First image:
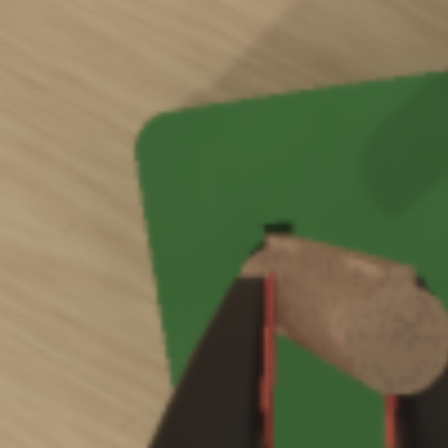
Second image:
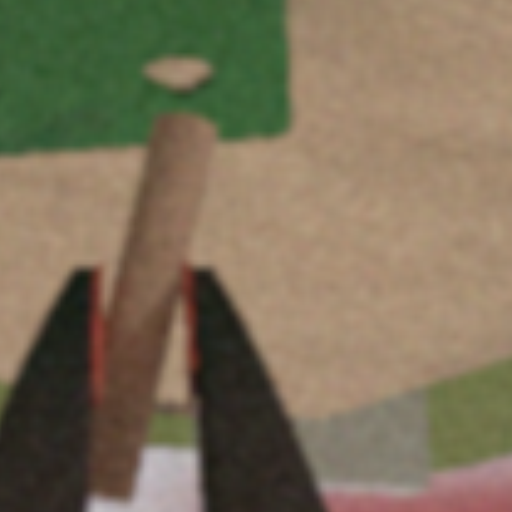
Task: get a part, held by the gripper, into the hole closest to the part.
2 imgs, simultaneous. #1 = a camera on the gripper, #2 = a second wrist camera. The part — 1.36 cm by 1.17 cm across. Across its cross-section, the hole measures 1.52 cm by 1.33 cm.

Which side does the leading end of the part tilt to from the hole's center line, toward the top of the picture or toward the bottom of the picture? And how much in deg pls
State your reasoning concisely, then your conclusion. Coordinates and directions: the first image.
Leading end at (276, 286)
50 mm back along its center line: (359, 322)
If it were straight, that would be at (261, 338)
The difference has a component of 13.6 px toward the top of the picture
At about 8.52 px/mm, that's 13.6 / 8.52 = 1.6 mm
Its tail end leans asin(1.6 / 50) = 2° that way, so its leading end points toward the bottom of the picture
Final answer: Down, 2°
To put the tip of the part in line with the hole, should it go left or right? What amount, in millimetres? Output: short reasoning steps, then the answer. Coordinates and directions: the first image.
Leading end at (276, 286), hole at (285, 276)
Gap along the axis ≈ 10.7 mm
Pushed straight in, it lands at (278, 277)
Its miss has a component of 6.6 px left
Scale that way ≈ 6.39 px/mm
Offset = 6.6 / 6.39 = 1.0 mm
Final answer: Right, 1.0 mm
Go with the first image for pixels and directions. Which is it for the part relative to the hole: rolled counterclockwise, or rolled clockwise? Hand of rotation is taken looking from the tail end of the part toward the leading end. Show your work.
Across its leading end, its midline runs from (275, 240) to (277, 331)
Matched to the hole, that would run from (269, 241) to (283, 330)
So it's rolled about 8° clockwise
Final answer: Clockwise
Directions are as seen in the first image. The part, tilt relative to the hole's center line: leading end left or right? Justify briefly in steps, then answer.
Leading end at (276, 286)
50 mm back along its center line: (359, 322)
If it were straight, that would be at (261, 338)
The difference has a component of 97.9 px right
At about 8.61 px/mm, that's 97.9 / 8.61 = 11.4 mm
Its tail end leans asin(11.4 / 50) = 13° that way, so its leading end points left
Final answer: Left
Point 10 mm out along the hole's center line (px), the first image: (283, 284)
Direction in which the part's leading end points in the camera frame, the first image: [-0.25, -0.13, 0.96]
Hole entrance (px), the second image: (178, 77)
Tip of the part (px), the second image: (185, 128)
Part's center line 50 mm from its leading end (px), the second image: (121, 396)
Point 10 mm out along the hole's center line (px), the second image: (179, 125)
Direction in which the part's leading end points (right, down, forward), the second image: [0.22, -0.94, 0.26]
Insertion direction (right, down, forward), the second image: [-0.01, -0.96, 0.29]
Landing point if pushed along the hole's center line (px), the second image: (184, 76)
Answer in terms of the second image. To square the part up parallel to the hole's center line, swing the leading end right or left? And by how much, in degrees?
Left, 13°
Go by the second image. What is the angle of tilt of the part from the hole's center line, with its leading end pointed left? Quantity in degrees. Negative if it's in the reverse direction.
-13
